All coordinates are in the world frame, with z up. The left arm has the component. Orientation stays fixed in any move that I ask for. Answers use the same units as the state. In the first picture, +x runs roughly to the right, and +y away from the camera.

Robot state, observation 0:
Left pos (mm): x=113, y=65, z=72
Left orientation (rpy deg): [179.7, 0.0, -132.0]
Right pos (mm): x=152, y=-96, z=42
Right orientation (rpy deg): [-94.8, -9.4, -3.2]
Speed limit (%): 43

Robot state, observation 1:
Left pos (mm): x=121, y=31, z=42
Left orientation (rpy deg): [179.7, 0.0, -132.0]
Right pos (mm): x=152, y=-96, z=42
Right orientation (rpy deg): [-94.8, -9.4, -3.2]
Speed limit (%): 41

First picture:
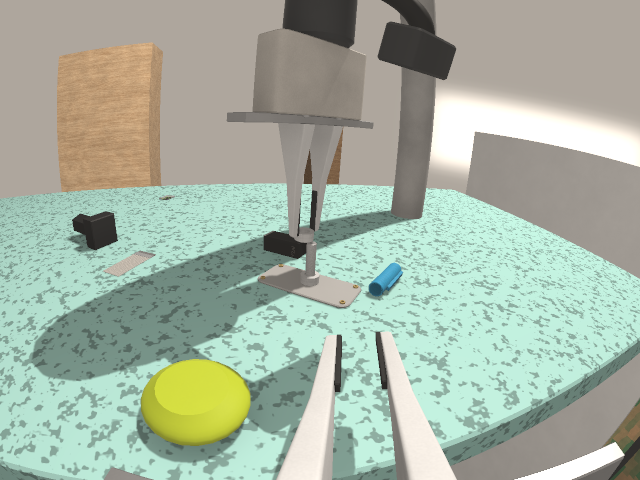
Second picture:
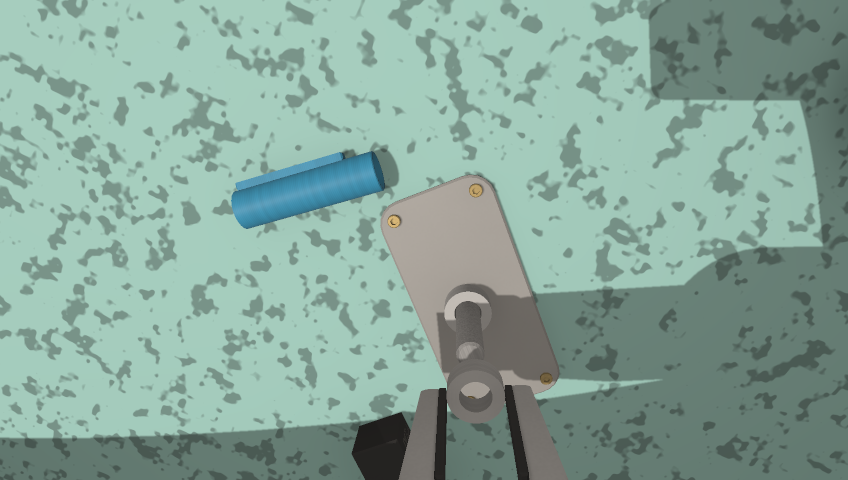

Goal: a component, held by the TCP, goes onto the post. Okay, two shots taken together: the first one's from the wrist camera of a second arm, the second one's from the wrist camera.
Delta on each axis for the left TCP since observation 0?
x=8, y=-34, z=-30
